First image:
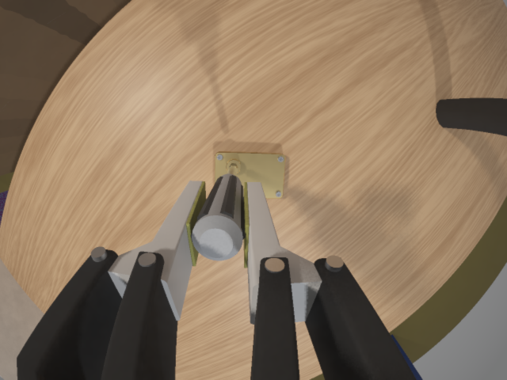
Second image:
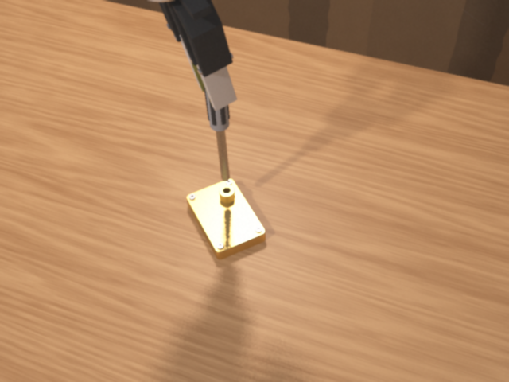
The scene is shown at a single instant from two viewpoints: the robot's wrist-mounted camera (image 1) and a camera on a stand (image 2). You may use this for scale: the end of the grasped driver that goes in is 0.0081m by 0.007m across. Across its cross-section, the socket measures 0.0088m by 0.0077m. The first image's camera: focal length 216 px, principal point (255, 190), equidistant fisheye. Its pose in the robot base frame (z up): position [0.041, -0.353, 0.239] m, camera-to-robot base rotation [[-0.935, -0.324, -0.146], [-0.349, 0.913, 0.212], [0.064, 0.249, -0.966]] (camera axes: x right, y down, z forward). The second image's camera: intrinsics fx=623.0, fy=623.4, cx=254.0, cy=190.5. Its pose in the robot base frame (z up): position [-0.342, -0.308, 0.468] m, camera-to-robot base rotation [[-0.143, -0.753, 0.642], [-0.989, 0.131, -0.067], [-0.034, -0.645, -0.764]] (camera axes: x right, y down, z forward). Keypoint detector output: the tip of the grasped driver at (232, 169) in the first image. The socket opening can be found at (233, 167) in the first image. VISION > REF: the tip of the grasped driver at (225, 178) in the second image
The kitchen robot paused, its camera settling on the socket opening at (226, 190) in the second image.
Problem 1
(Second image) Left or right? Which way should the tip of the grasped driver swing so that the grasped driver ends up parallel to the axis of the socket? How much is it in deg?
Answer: 0°
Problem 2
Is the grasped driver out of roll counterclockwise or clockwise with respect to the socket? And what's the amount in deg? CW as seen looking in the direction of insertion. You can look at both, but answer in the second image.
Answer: Unclear from this view: probably between 26° clockwise and 4° counterclockwise. I'd look again from closer, or from another side.
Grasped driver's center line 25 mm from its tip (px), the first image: (231, 174)
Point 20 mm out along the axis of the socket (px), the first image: (232, 170)
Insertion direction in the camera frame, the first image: [-0.06, -0.25, 0.97]
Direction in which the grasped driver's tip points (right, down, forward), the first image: [-0.06, -0.25, 0.97]
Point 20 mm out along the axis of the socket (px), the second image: (225, 176)
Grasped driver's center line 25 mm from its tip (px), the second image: (223, 160)
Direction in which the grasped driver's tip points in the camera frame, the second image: [0.04, 0.64, 0.76]
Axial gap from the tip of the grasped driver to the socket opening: 16.3 mm
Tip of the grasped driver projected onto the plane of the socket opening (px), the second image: (226, 190)
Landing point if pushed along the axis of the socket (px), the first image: (233, 166)
